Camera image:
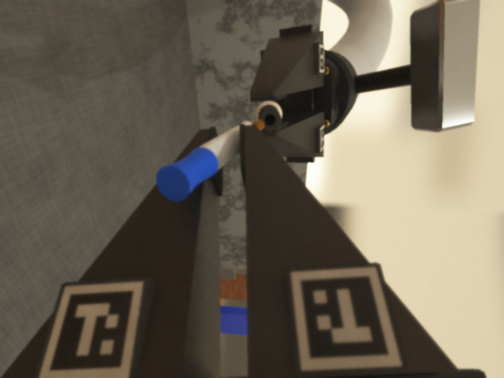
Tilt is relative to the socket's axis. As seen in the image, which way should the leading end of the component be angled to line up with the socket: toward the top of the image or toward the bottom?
bottom
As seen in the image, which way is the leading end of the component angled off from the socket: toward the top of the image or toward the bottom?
top
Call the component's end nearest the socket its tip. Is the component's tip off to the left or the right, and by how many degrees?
The right, 16°
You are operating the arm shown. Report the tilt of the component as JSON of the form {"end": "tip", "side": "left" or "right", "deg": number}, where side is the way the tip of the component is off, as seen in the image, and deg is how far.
{"end": "tip", "side": "right", "deg": 16}
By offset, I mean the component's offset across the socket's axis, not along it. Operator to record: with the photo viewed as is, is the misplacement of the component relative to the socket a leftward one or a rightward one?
Leftward
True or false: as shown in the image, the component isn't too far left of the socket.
False
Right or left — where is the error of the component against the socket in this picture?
Left
